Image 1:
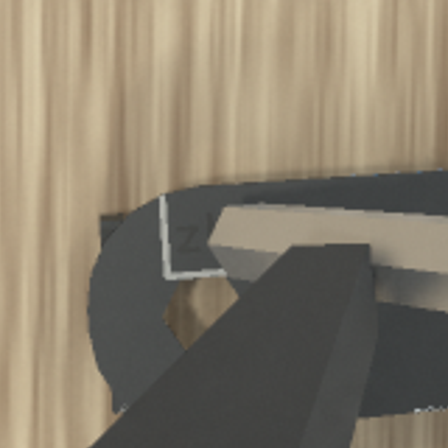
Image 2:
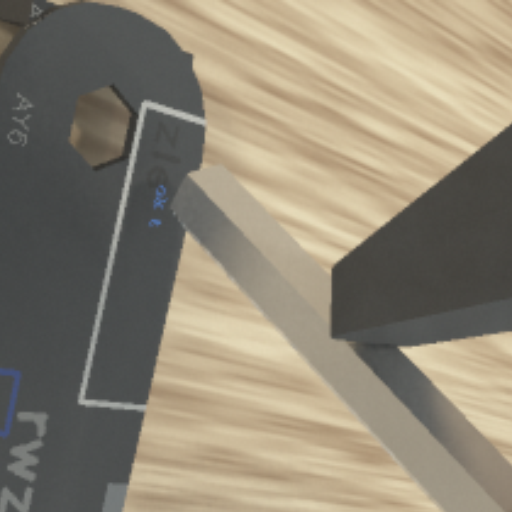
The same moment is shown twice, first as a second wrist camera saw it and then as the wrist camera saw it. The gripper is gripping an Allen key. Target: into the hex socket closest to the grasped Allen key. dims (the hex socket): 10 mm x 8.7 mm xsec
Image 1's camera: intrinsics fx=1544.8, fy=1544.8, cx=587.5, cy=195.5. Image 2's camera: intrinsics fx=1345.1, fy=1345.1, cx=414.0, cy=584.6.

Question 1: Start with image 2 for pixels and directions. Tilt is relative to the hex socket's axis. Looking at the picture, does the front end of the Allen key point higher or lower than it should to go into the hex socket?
higher

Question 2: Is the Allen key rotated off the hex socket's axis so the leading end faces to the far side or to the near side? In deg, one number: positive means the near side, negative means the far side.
1

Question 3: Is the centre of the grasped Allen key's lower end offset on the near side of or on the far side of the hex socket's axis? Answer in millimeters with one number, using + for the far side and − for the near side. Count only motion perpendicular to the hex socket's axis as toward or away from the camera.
9.4

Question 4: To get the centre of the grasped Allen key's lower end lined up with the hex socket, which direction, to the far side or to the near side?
Near side

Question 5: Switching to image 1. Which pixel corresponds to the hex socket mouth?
(205, 313)

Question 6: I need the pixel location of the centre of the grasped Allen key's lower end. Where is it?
(243, 239)

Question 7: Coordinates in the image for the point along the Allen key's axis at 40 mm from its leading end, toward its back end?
(435, 261)

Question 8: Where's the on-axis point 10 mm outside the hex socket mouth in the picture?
(211, 327)

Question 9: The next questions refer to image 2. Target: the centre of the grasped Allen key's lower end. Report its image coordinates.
(200, 194)

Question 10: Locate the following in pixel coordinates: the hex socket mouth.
(104, 128)

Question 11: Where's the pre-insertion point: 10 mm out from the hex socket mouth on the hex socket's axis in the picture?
(157, 143)

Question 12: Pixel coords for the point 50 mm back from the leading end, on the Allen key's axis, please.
(452, 464)

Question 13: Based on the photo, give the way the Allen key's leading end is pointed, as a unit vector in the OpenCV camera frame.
[-0.59, -0.68, 0.44]

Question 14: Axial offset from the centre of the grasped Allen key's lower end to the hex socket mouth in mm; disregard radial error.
8.1 mm

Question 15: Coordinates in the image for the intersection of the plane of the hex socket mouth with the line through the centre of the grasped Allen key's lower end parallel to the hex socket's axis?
(159, 181)

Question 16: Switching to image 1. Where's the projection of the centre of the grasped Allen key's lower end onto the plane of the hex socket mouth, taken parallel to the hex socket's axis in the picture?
(237, 232)
